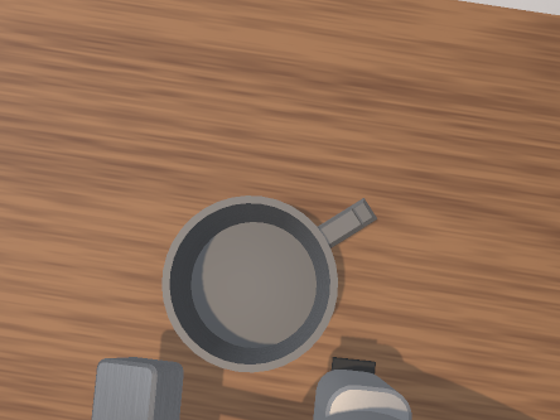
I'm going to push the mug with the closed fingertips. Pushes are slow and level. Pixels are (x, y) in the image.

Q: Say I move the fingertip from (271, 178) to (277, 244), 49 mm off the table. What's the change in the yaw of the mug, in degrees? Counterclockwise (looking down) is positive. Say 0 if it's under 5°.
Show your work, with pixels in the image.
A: In the image, it goes mostly down.
The center of mass is at (262, 277).
The push's line passes right of the center of mass.
Pushing down, right of the center of mass, turns it clockwise.
Answer: -7
